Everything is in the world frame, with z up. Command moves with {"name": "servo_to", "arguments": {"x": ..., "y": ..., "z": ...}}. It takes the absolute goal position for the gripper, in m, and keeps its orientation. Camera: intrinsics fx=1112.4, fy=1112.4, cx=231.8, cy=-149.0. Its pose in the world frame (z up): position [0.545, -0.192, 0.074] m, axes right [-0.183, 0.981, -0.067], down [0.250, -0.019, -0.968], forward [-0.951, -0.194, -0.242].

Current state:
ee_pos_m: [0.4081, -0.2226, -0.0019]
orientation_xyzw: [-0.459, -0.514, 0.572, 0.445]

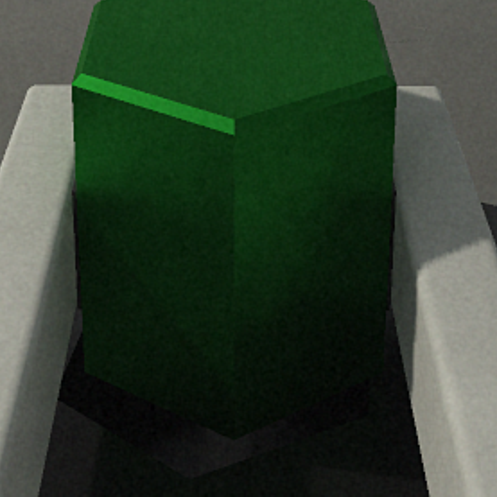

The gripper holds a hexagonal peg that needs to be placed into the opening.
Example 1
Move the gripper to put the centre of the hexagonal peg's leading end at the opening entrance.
{"name": "servo_to", "arguments": {"x": 0.4106, "y": -0.2238, "z": -0.0037}}
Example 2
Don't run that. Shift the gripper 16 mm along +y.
{"name": "servo_to", "arguments": {"x": 0.4081, "y": -0.2066, "z": -0.0019}}
